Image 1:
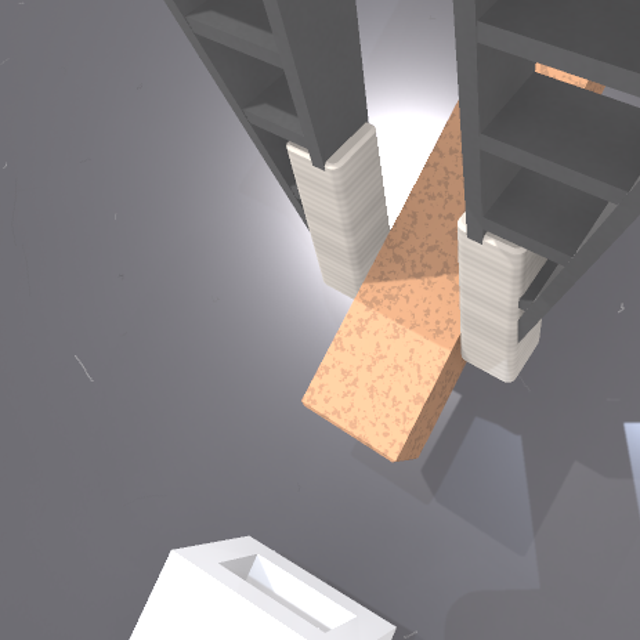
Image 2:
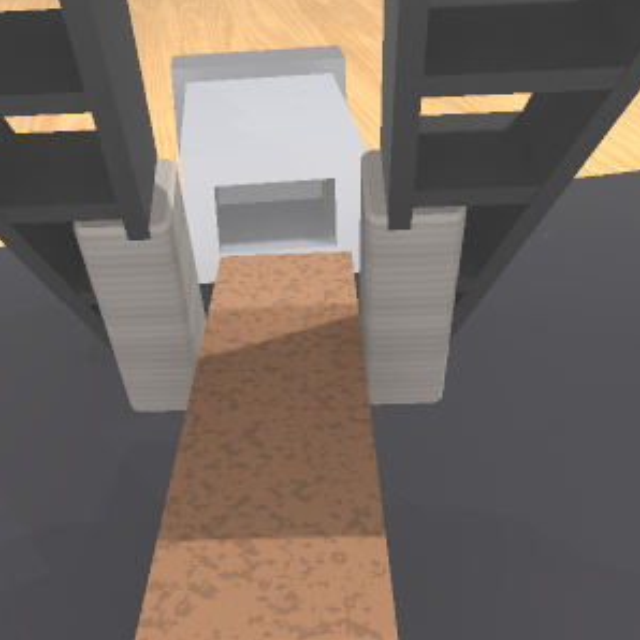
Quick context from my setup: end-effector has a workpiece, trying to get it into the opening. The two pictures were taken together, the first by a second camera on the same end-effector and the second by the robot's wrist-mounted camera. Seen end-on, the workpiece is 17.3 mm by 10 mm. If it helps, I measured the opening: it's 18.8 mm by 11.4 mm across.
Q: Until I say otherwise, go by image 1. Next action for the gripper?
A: Tilt the workpiece's tail end 4 deg left and 5 deg away from the camera, pivoting on its tip. Shift the workpiece 1 mm toward the camera. Then push it straight in.
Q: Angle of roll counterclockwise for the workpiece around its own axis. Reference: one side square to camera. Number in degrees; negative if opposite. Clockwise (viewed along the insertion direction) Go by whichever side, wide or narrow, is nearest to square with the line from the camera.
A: -20
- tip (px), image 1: [358, 432]
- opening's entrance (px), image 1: [288, 590]
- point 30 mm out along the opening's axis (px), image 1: [373, 396]
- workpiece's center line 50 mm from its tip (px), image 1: [506, 143]
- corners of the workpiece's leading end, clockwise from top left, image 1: [304, 405], [329, 406], [412, 459], [392, 462]
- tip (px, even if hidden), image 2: [287, 287]
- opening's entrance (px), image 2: [276, 216]
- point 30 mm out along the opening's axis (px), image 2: [290, 302]
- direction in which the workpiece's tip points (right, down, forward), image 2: [0.03, -0.36, 0.93]
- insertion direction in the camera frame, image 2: [-0.06, -0.41, 0.91]
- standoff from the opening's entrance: 24 mm
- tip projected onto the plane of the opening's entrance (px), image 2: [276, 220]
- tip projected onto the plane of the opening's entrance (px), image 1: [290, 589]
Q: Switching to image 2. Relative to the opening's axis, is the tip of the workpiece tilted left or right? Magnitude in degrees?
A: right, 5 deg
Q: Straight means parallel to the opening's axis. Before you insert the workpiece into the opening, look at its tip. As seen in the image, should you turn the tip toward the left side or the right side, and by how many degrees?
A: The left side, 5 degrees
